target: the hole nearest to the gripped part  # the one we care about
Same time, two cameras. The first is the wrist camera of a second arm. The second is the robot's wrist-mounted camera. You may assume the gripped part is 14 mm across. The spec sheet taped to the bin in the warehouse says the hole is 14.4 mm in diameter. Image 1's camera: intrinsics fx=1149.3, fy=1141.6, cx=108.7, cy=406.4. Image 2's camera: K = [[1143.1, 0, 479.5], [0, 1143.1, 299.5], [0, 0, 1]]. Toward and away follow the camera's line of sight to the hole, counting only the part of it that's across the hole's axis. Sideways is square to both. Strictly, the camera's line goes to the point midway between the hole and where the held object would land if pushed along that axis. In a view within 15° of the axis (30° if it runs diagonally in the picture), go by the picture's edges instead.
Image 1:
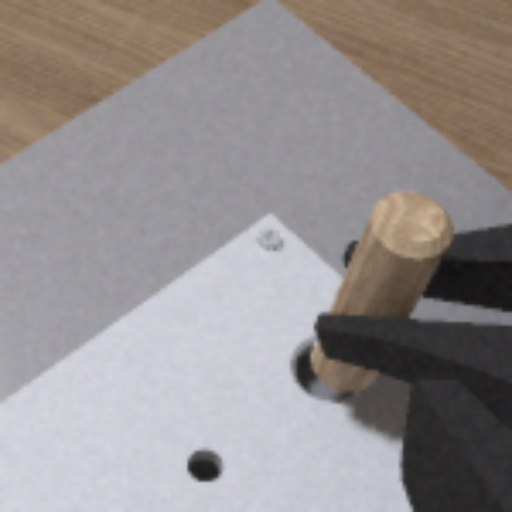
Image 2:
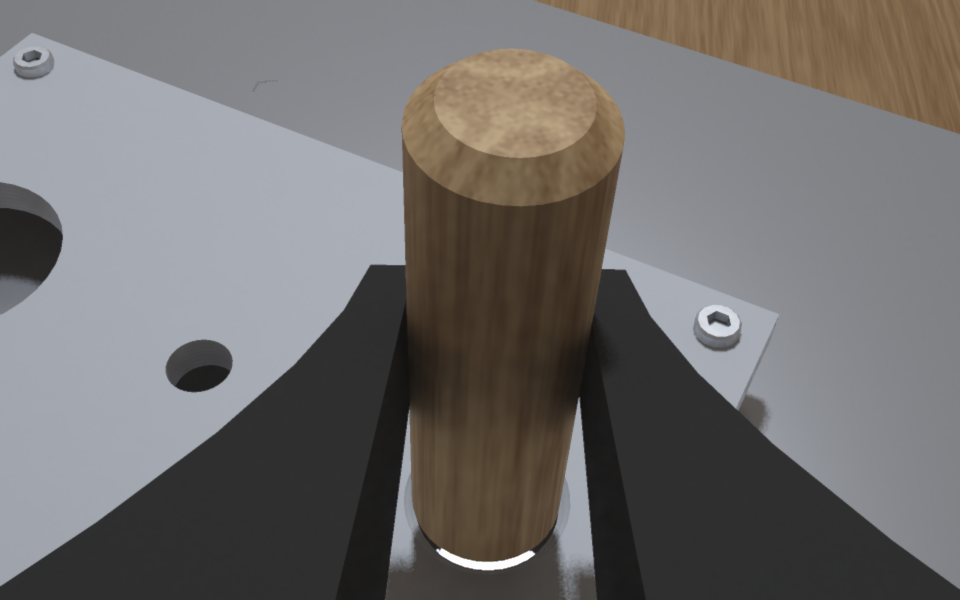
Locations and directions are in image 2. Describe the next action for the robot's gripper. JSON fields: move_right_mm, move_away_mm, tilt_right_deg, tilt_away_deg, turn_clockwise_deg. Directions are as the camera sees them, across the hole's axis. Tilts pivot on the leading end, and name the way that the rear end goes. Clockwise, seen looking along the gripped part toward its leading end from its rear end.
{"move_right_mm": 0.2, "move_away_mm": 2.3, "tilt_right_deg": -1, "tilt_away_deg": 2, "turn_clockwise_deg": 0}
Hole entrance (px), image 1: (329, 368)
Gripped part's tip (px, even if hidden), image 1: (342, 366)
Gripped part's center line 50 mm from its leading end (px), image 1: (414, 219)
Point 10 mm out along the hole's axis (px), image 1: (339, 344)
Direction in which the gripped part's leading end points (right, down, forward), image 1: [-0.06, 0.46, 0.88]
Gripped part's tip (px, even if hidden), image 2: (485, 504)
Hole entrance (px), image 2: (487, 498)
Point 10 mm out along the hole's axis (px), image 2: (489, 442)
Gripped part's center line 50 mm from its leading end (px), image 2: (514, 109)
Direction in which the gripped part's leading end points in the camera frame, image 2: [-0.03, 0.63, 0.78]
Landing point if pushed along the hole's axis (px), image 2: (484, 518)
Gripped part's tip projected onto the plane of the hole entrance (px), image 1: (340, 372)
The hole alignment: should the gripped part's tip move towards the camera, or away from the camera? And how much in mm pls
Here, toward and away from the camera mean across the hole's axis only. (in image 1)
Away, 0.2 mm
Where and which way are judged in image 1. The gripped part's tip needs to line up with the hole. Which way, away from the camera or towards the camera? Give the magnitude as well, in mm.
Away, 0.2 mm
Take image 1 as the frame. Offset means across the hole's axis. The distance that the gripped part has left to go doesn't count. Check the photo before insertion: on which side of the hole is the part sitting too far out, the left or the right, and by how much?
The right, 2.3 mm
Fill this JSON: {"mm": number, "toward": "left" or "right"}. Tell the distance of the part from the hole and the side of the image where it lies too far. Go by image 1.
{"mm": 2.3, "toward": "right"}
